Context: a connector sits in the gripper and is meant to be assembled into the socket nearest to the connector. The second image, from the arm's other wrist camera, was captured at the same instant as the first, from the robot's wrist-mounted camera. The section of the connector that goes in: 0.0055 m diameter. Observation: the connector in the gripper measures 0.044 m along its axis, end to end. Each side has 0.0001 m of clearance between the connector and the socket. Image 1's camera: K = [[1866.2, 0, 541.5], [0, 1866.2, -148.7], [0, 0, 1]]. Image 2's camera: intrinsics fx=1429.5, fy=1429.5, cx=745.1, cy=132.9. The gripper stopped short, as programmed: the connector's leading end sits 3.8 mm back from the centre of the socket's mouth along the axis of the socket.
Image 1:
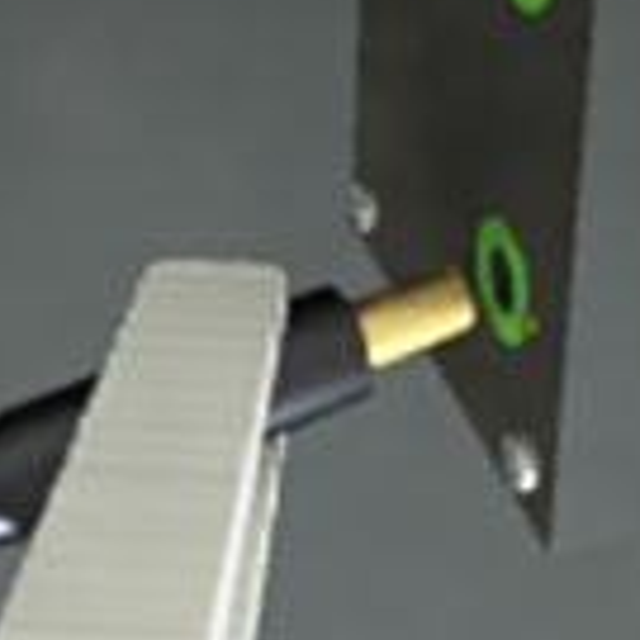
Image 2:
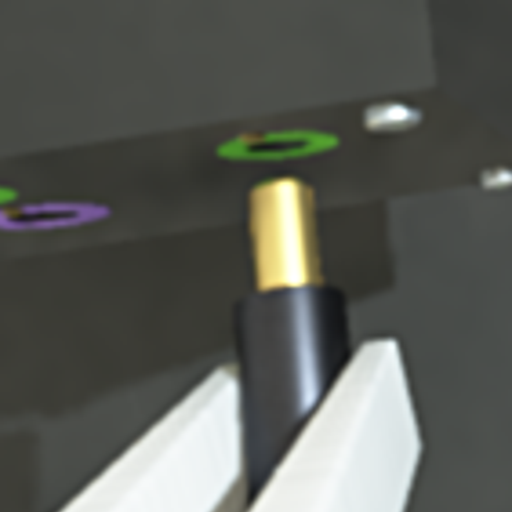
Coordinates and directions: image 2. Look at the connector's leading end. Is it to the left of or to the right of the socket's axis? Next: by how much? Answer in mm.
0 mm
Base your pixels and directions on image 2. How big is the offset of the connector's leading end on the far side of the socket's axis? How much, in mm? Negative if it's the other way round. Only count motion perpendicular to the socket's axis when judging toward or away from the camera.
-1
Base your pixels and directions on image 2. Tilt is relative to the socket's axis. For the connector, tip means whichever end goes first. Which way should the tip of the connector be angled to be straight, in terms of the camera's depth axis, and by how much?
Toward the camera, 11°
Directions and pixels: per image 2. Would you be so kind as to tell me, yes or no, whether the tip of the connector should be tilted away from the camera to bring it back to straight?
No
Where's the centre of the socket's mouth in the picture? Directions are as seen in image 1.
(502, 280)
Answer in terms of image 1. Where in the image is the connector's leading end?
(462, 293)
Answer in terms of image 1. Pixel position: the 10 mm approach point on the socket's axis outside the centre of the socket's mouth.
(388, 303)
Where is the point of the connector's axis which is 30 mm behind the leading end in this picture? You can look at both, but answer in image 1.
(118, 434)
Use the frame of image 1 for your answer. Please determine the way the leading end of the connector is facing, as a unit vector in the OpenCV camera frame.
[0.82, -0.22, 0.52]
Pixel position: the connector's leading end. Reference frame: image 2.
(279, 186)
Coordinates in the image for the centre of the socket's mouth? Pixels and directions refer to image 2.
(278, 145)
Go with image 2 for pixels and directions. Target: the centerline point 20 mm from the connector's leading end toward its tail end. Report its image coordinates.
(299, 402)
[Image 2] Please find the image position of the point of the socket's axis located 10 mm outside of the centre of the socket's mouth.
(288, 253)
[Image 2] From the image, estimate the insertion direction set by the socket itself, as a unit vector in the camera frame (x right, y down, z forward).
[-0.15, -0.97, 0.17]
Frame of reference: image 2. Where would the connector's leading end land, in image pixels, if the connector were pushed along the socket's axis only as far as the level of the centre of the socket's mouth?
(275, 144)
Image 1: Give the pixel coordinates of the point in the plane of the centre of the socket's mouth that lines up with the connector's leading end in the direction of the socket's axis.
(505, 284)
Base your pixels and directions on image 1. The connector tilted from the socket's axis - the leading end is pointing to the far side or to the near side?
Far side
